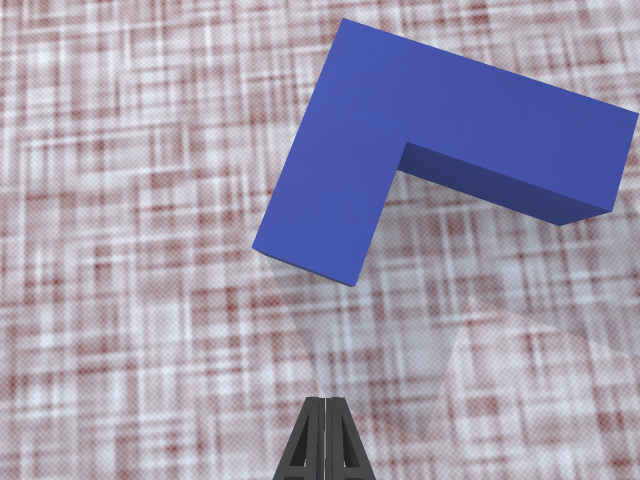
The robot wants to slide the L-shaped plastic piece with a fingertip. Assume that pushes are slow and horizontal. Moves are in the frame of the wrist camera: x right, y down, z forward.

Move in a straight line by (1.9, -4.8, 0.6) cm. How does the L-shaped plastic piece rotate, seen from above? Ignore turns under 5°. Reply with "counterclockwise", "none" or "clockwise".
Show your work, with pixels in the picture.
The push goes from (325, 411) to (394, 223).
In the picture, it goes mostly up.
The center of mass is at (416, 152).
The push's line passes through the center of mass.
Pushing up, through the center of mass, slides it with almost no turn.
Answer: none
